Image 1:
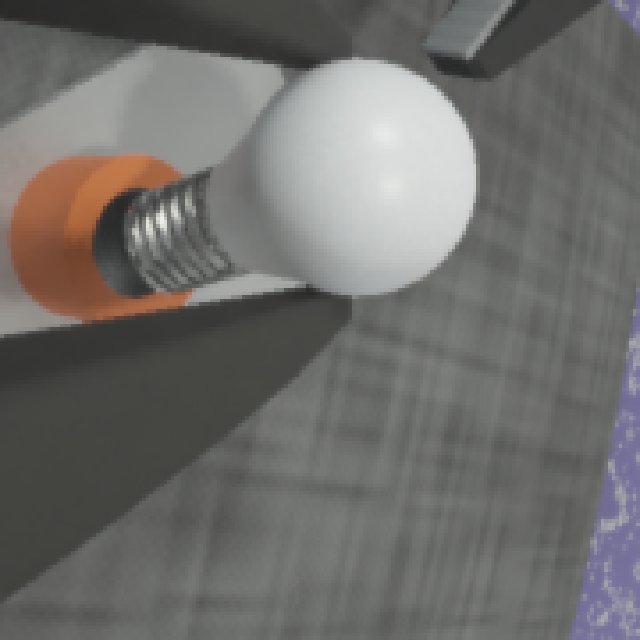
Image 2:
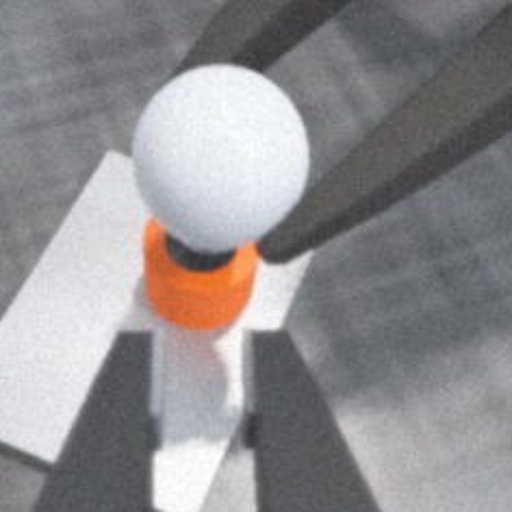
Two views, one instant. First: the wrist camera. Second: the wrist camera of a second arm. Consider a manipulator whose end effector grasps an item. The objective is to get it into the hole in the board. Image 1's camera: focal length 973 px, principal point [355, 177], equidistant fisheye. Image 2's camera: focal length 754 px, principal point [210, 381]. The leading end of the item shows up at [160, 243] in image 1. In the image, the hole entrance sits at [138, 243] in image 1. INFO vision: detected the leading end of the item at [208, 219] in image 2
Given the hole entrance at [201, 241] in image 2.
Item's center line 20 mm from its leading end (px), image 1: [285, 202]
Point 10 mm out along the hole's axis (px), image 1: [184, 247]
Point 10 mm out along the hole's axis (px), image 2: [203, 209]
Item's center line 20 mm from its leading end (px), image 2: [215, 183]
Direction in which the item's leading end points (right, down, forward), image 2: [-0.06, 0.08, 1.00]
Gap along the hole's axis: 6.4 mm
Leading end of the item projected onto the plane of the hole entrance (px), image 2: [207, 239]
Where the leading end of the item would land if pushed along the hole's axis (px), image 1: [131, 241]

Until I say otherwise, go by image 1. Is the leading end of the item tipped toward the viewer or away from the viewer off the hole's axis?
Toward

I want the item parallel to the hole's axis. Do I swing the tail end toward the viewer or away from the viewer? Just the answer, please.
Toward

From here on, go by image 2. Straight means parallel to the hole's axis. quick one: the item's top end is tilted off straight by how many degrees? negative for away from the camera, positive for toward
+20°

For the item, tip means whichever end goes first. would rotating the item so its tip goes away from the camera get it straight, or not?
no

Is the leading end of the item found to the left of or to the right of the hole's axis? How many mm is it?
Right, 1.1 mm

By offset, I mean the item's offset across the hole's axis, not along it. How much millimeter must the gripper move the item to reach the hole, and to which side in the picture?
1.1 mm to the left
